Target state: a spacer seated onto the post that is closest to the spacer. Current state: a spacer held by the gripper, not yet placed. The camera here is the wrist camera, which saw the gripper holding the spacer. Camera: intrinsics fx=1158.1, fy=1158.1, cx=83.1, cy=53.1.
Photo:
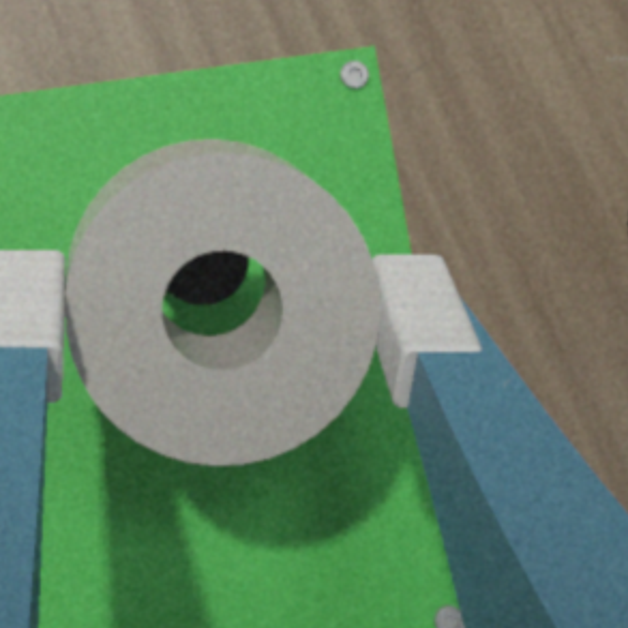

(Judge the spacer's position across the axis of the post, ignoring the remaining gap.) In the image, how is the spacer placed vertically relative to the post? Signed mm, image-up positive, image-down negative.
-3.8 mm
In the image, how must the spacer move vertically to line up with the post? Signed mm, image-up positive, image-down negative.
+3.8 mm
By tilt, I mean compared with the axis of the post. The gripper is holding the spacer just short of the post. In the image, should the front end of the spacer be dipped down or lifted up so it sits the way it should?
down
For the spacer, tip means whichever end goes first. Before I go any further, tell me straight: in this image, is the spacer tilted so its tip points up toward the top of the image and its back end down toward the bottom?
Yes
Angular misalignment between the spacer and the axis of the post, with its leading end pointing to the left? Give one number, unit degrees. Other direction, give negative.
0
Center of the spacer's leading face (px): [209, 282]
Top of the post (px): [201, 256]
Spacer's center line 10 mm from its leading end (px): [217, 298]
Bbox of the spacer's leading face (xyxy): [66, 139, 352, 423]
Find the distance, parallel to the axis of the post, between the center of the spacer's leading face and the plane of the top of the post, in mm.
Hard to tell when looking along the axis: about 0 to 20 mm. A side view would help.
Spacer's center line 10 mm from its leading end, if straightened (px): [216, 283]
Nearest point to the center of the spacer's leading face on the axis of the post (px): [208, 256]
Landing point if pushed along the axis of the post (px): [202, 280]
